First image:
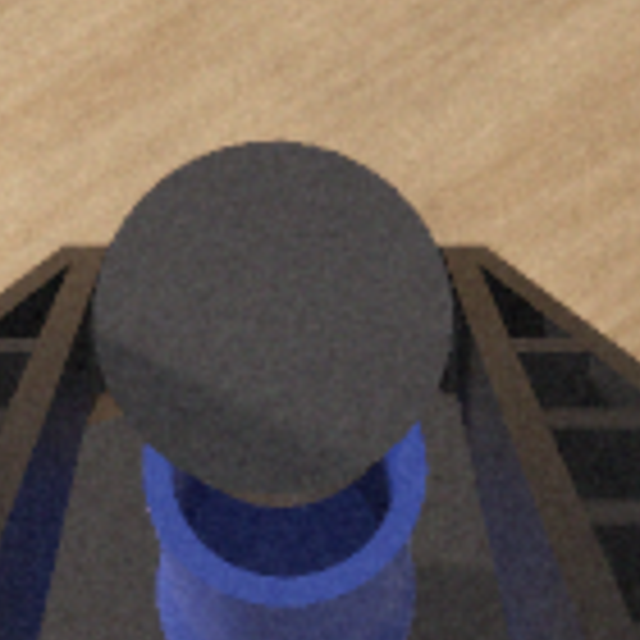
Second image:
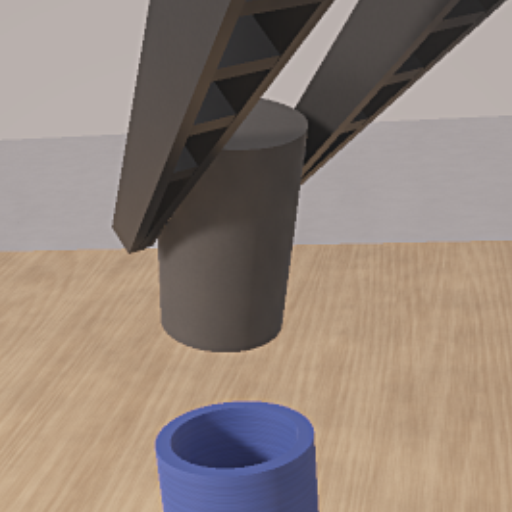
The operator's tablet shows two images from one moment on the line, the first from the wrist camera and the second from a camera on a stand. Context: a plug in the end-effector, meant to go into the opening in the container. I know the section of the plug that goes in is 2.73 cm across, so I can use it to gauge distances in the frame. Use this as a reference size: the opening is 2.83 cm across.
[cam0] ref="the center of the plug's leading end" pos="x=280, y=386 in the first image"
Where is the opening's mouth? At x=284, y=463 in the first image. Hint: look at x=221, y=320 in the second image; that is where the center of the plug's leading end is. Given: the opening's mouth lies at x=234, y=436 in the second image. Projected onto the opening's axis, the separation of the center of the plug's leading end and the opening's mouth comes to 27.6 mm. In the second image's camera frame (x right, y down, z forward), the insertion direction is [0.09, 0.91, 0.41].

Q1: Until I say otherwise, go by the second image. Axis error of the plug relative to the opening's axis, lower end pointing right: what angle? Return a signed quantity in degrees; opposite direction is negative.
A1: -7

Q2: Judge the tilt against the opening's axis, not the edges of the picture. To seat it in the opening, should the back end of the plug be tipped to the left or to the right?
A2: left

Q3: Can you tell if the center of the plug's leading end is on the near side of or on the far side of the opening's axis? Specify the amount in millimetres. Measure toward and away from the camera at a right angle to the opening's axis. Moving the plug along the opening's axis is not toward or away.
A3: Near side, 0.1 mm

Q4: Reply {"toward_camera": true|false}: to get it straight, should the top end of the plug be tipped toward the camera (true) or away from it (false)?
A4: {"toward_camera": false}
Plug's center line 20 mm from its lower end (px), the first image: x=277, y=357
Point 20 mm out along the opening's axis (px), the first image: x=284, y=411
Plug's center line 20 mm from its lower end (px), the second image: x=225, y=233
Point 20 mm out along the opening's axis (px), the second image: x=226, y=352
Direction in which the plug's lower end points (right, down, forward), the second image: [-0.03, 0.83, 0.55]
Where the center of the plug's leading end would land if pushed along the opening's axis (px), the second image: x=232, y=436
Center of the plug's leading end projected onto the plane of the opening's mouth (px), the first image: x=282, y=462
